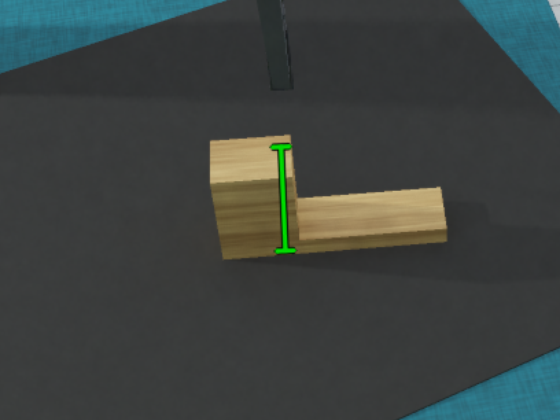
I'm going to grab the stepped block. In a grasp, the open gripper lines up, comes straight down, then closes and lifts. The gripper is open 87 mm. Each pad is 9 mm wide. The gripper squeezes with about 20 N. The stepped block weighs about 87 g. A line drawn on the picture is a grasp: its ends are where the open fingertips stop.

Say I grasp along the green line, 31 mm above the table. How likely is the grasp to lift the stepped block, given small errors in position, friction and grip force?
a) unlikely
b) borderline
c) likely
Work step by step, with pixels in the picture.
Open fingertips: (281, 146) and (285, 250)
Way in: clear.
The fingers overlap it by 35 mm from their tips.
Width at the pads: 34 mm
Once gripped, the pads press on it head-on.
Weight: about 87 g
Center of mass: (286, 203), 2 mm horizontally from the middle of where it's gripped
The pads can hold that.
Answer: c
